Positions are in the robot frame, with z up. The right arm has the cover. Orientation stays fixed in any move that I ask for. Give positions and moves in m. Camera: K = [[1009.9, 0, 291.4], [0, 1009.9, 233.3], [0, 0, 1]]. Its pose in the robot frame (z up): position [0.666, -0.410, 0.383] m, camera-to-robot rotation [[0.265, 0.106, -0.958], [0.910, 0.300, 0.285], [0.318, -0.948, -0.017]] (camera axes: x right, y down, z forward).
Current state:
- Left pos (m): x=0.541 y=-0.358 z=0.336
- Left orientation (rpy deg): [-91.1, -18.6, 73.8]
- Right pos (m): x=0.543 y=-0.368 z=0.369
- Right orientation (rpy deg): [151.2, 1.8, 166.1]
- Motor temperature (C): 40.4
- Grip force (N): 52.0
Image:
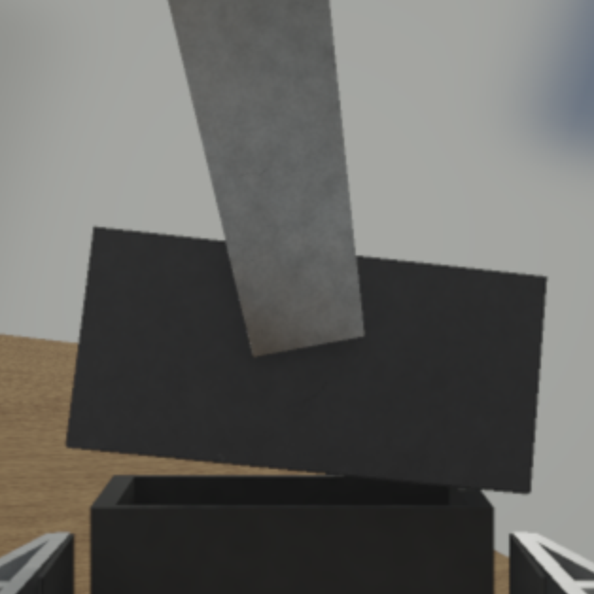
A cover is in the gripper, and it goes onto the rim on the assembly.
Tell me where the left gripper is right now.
x=0.541 y=-0.358 z=0.336

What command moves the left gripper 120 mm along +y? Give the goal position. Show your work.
Now at x=0.541 y=-0.358 z=0.336
Move by x=0.000 y=0.120 z=0.000
x: 0.541 + 0.000 = 0.541
y: -0.358 + 0.120 = -0.238
z: 0.336 + 0.000 = 0.336
Answer: x=0.541 y=-0.238 z=0.336

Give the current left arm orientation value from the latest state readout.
[-91.1, -18.6, 73.8]

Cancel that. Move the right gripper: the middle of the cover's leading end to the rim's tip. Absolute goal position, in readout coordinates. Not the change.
x=0.536 y=-0.364 z=0.363
